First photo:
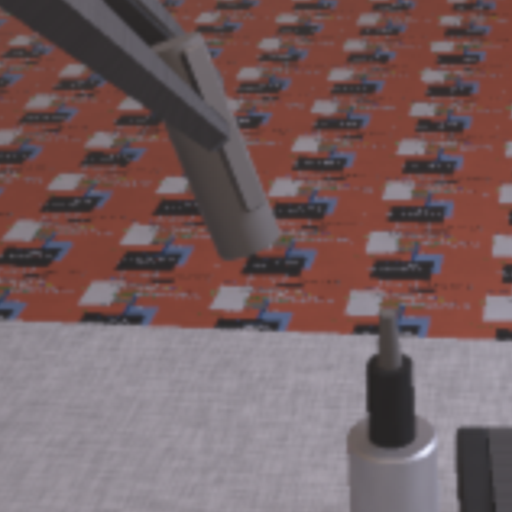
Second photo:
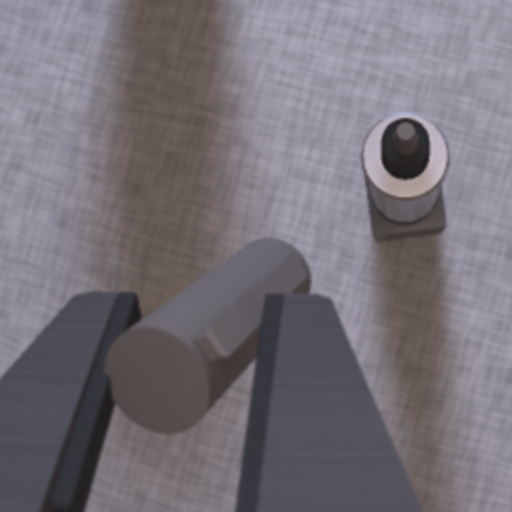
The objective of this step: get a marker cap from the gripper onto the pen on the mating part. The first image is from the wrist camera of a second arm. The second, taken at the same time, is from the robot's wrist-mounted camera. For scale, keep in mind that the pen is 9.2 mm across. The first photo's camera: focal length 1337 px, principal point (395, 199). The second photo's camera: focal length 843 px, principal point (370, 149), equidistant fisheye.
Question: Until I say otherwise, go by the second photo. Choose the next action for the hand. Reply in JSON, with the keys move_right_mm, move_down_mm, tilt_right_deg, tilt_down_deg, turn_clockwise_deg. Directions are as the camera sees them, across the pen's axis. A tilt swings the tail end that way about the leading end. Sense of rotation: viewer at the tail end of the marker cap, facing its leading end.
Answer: {"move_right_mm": 19.9, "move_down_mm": -22.9, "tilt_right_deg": 9, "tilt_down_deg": -16, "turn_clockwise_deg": 0}
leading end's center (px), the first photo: (250, 246)
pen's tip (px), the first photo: (387, 313)
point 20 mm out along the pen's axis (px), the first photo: (384, 211)
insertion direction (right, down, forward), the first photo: [0.03, 0.91, 0.42]
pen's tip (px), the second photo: (405, 131)
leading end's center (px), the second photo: (272, 277)
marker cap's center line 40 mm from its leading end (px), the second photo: (158, 379)
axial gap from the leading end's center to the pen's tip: 6 mm
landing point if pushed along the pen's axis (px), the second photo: (278, 277)
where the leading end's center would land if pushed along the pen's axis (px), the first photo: (252, 273)

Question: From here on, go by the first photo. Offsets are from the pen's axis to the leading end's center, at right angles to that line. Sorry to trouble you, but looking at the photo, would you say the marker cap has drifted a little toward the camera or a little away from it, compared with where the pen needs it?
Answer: away

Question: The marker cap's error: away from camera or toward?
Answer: Away from the camera.

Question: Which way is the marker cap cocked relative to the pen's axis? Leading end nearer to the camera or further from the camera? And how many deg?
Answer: nearer, 8°
